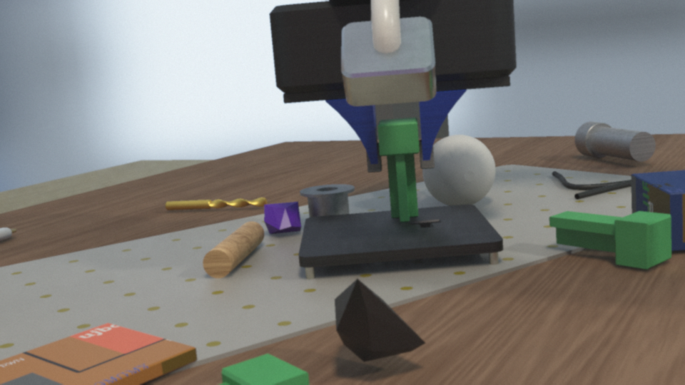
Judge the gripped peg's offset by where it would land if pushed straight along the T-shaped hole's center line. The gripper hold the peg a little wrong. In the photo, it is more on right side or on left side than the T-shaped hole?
Left side
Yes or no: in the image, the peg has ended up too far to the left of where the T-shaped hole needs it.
Yes
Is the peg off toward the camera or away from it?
away
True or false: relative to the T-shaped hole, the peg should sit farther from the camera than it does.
False
